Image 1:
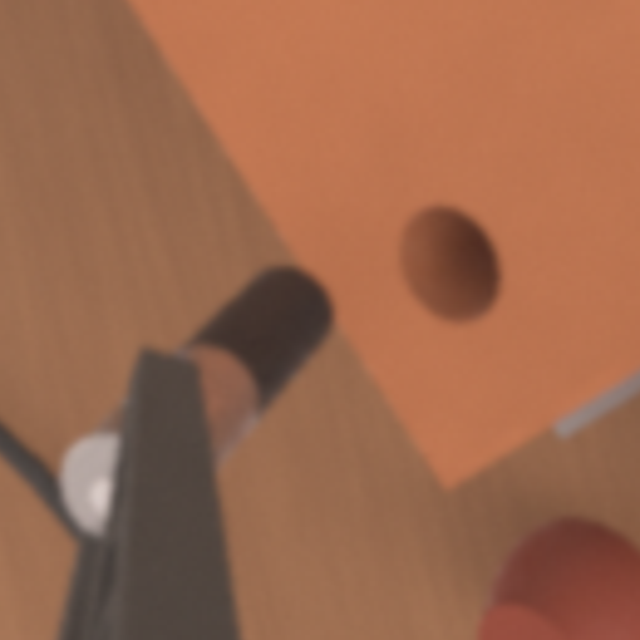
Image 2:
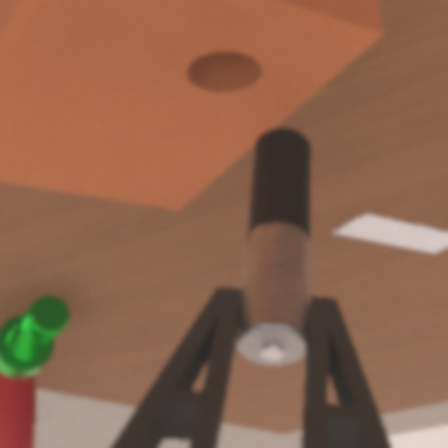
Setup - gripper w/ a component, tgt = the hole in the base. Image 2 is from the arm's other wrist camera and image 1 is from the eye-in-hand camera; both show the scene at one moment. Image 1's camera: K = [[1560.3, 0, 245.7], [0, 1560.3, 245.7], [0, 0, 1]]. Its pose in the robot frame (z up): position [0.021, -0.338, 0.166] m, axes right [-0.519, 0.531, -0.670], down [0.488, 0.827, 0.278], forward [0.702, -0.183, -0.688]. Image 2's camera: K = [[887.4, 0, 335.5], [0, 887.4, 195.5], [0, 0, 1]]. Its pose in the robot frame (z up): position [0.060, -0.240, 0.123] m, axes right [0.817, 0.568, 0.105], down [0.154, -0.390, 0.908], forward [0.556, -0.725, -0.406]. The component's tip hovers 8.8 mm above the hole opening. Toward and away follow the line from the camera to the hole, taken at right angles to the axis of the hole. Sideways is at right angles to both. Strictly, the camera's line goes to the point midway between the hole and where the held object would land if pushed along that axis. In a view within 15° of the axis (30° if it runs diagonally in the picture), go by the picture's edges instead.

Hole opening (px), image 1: (448, 264)
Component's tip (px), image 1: (289, 308)
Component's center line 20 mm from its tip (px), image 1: (221, 381)
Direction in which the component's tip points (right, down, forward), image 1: [0.36, -0.32, 0.88]
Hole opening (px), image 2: (224, 72)
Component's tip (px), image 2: (283, 147)
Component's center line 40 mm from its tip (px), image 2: (274, 325)
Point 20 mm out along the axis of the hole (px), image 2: (231, 176)
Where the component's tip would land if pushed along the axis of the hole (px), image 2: (279, 105)
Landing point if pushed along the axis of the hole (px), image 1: (340, 284)
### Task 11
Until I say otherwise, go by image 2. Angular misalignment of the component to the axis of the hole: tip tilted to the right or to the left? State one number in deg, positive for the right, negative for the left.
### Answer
6.1
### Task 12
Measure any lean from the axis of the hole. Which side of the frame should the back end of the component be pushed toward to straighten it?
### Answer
Right
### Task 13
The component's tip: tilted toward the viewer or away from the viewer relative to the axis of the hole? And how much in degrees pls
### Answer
Away, 20.2°
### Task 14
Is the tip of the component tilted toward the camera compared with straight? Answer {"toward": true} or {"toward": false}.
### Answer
{"toward": false}
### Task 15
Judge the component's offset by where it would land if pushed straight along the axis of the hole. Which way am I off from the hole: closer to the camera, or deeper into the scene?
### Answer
Deeper into the scene.
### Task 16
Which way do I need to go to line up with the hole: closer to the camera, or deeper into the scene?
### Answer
Closer to the camera.
